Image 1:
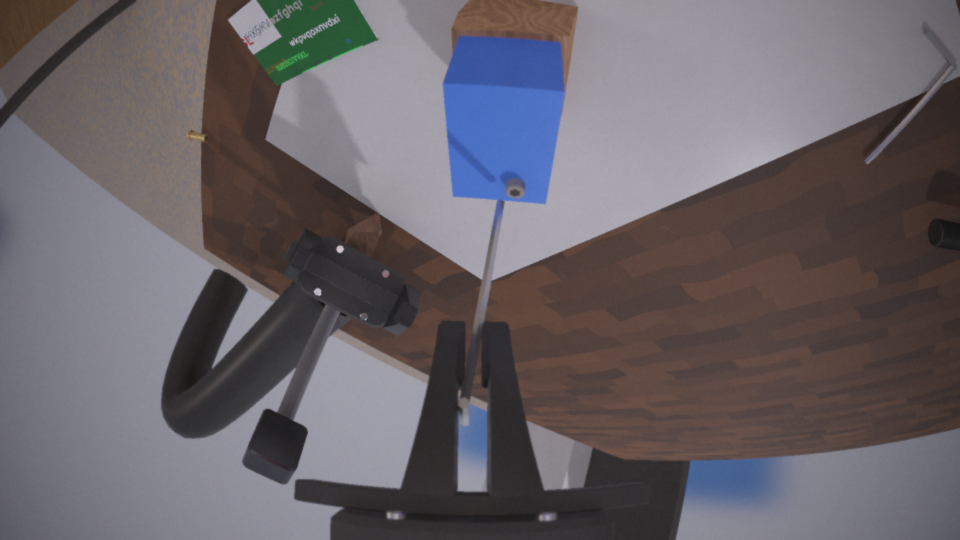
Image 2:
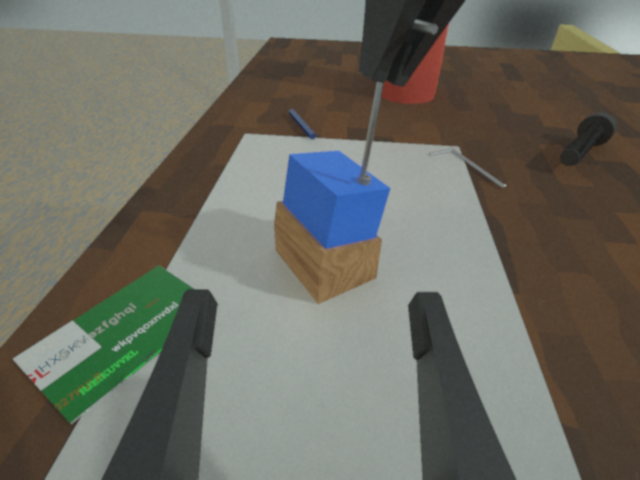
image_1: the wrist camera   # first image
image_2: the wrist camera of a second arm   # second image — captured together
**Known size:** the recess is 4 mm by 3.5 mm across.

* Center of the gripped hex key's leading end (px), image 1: (500, 202)
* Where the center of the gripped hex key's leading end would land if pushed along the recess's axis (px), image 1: (501, 198)
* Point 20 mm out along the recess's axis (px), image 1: (511, 239)
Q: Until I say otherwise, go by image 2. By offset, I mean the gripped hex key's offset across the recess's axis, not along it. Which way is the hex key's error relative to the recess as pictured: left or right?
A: Left
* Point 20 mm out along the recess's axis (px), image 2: (374, 139)
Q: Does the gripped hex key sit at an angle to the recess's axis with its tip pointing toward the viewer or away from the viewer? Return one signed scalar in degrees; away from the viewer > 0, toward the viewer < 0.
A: +1
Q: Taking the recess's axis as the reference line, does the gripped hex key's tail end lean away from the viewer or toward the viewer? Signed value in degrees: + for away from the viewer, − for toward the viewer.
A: -1
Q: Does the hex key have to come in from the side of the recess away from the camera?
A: No
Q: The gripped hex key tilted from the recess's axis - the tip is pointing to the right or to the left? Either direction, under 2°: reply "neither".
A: Right
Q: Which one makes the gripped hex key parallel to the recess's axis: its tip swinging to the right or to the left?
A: Left
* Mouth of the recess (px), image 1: (515, 192)
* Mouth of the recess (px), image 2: (365, 176)
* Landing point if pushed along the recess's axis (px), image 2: (361, 179)
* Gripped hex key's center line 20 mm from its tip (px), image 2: (369, 138)
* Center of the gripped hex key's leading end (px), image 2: (362, 176)
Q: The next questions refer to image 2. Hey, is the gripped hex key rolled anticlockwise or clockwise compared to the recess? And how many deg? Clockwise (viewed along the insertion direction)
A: Hard to tell from this view: somewhere between 11° clockwise and 19° anticlockwise. I'd look again from closer, or from another side.
